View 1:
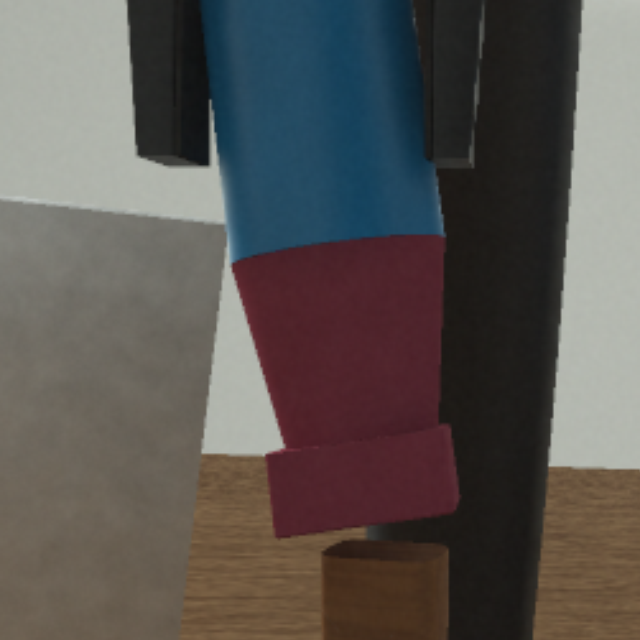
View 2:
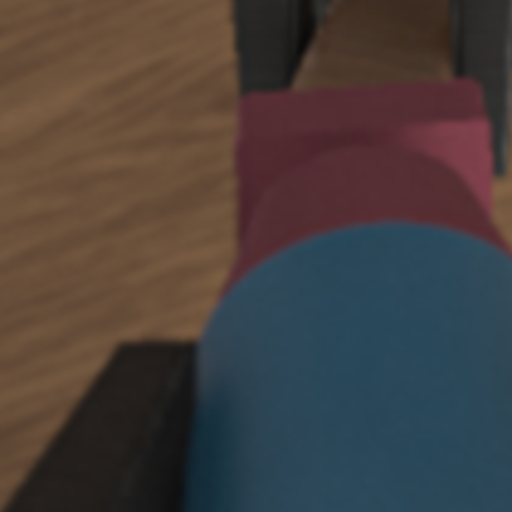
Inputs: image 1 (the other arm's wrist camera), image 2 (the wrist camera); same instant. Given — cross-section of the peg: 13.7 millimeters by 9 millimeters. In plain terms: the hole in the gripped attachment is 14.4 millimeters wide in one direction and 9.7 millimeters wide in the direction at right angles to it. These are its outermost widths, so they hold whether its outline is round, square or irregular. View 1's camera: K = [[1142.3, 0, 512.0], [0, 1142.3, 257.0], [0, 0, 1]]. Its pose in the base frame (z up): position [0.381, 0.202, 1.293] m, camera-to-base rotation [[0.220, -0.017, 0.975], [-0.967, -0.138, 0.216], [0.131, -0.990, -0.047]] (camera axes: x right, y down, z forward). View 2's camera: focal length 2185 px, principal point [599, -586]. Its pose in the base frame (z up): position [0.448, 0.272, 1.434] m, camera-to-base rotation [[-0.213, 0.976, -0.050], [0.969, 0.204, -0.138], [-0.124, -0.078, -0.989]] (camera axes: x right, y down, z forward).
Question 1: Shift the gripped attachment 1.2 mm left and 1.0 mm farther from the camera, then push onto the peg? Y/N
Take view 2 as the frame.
No. Tilt the gripped attachment's back end 10° left and 2° closer to the camera, pivoting on its leading end. Twist it 14° clockwise, as seen from its back end. Then make that move, and guide it straight on.
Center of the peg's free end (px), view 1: [385, 550]
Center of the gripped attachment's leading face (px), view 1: [372, 518]
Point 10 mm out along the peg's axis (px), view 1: [386, 462]
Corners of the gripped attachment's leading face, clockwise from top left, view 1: [272, 540], [297, 522], [460, 499], [455, 513]
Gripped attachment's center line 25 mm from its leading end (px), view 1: [345, 301]
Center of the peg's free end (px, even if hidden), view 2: [348, 166]
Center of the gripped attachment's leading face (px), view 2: [361, 173]
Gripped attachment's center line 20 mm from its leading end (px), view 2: [372, 287]
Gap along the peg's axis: 3.8 mm
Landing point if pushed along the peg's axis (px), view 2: [365, 159]
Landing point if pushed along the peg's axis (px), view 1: [372, 551]
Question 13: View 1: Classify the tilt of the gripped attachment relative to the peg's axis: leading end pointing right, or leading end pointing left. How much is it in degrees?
8° right
